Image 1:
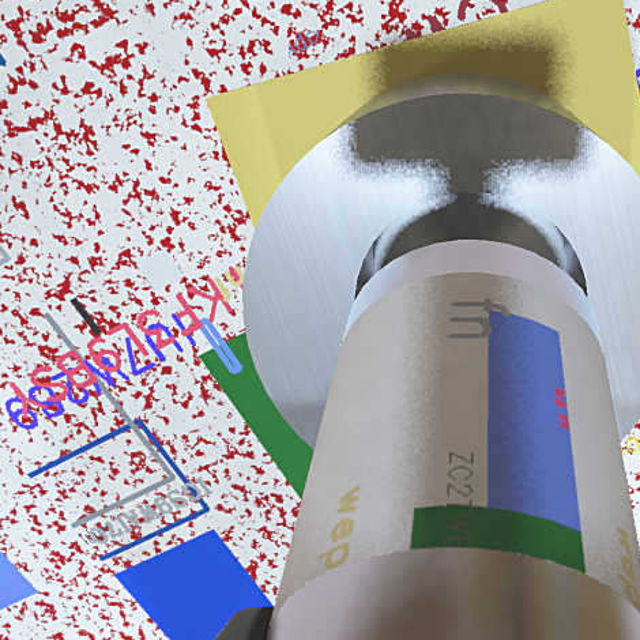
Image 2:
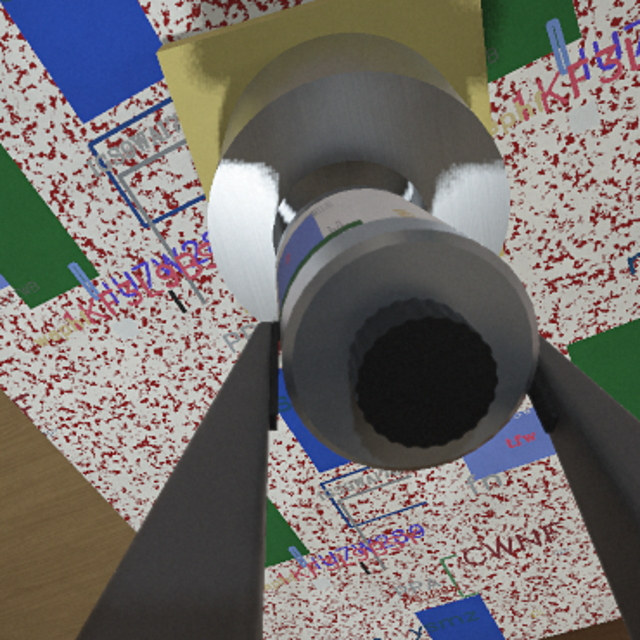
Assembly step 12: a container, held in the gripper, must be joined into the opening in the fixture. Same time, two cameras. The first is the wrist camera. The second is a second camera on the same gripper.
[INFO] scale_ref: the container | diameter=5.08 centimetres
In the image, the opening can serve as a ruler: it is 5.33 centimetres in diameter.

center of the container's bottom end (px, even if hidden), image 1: (472, 341)
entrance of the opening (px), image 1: (471, 307)
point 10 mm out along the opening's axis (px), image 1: (471, 323)
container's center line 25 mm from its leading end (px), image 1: (469, 431)
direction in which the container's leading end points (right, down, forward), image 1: [0.03, -0.60, 0.80]
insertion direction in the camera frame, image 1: [0.00, -0.36, 0.93]
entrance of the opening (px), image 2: (350, 236)
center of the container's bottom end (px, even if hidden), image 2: (355, 266)
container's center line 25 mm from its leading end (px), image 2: (367, 286)
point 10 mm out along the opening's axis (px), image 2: (353, 250)
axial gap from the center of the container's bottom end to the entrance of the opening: 20.6 mm
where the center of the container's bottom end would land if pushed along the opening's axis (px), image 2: (350, 238)
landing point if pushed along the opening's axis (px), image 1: (471, 305)
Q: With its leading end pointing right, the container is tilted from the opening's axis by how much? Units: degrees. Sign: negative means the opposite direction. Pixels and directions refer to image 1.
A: +2.4
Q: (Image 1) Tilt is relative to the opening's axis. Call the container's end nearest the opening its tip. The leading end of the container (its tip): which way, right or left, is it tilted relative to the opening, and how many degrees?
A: Right, 2.4°
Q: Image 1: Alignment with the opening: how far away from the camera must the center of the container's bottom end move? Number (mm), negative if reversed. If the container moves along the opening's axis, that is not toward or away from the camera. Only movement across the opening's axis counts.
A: +0.4
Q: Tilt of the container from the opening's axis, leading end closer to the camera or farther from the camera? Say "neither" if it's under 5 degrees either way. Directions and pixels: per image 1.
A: closer
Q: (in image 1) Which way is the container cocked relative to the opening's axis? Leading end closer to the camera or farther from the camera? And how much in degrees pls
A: 15.4 degrees closer
